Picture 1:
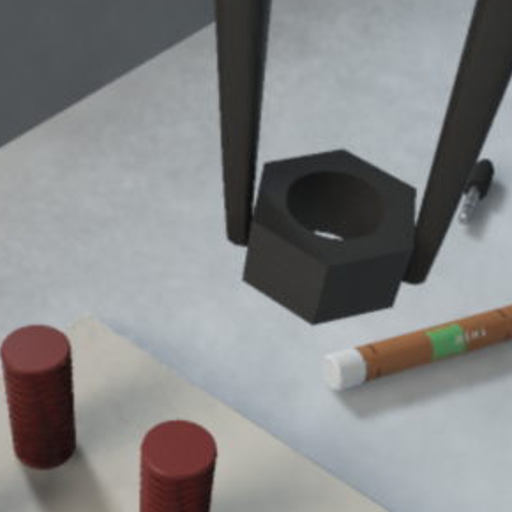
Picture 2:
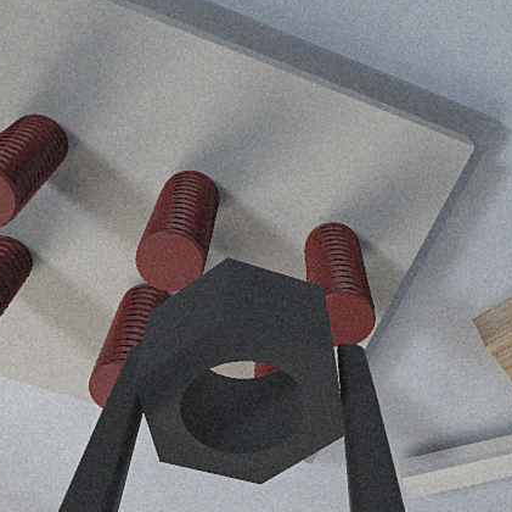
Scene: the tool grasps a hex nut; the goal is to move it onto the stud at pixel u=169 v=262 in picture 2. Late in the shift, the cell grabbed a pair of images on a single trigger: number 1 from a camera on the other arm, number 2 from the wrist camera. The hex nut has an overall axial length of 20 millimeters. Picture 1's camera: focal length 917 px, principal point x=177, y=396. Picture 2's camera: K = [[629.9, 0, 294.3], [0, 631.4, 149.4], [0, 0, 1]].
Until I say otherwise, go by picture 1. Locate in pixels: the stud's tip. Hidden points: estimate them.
x=179, y=446

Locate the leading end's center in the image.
x=320, y=264

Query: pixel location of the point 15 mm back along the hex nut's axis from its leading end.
x=331, y=220

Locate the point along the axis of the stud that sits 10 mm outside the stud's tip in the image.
x=181, y=425

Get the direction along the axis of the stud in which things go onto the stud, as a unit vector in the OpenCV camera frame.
[-0.05, 0.67, 0.74]

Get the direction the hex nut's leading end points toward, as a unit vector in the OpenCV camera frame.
[-0.06, 0.61, 0.79]

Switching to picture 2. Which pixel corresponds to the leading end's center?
x=245, y=337

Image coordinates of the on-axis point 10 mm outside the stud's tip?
x=164, y=279

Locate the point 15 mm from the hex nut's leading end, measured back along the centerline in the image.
x=244, y=388

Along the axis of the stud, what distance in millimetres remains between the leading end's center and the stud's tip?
65 mm

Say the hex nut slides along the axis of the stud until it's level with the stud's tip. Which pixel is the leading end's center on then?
x=256, y=208

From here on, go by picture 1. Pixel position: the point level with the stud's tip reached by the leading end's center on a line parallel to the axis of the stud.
x=287, y=426

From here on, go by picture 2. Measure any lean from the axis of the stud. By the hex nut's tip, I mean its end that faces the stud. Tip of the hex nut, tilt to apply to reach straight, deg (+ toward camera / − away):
-3.6°

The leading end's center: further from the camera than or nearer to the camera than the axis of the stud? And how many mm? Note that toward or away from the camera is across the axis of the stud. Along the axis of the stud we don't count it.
Nearer, 26 mm

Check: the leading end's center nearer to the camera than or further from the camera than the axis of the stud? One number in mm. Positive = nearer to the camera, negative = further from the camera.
+26

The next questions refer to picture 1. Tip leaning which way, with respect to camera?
Away from the camera.

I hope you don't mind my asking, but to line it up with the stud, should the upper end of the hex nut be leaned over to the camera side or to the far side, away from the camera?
Far side
